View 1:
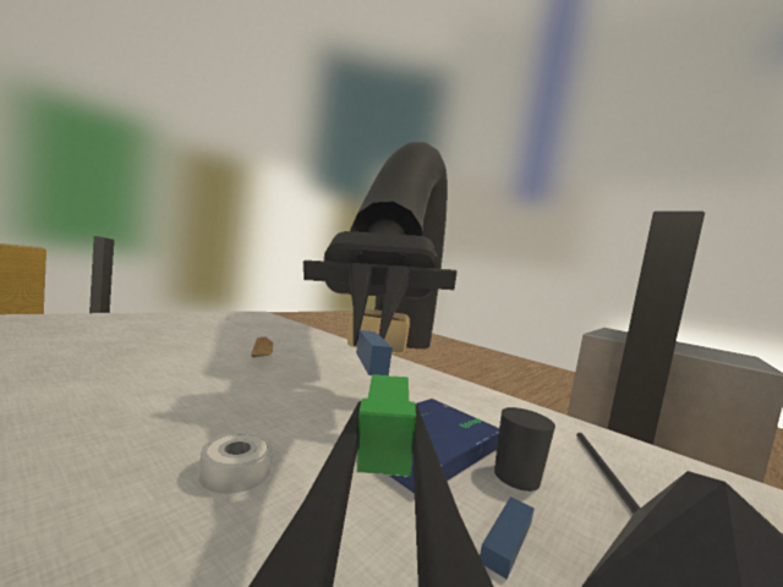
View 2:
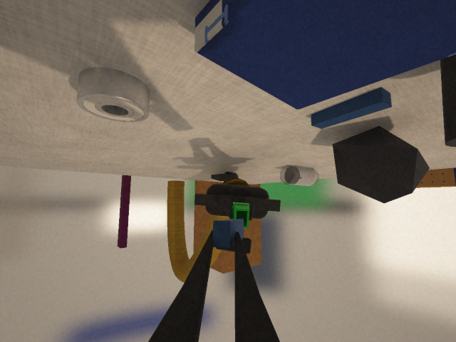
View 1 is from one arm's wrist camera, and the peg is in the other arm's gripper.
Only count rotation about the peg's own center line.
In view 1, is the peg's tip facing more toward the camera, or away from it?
Toward
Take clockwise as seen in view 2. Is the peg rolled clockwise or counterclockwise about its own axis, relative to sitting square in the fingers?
Counterclockwise
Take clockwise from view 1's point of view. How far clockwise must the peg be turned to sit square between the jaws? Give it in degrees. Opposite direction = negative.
-4
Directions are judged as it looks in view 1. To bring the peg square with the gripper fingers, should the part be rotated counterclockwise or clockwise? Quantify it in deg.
4° counterclockwise
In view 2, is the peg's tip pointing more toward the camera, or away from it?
Away
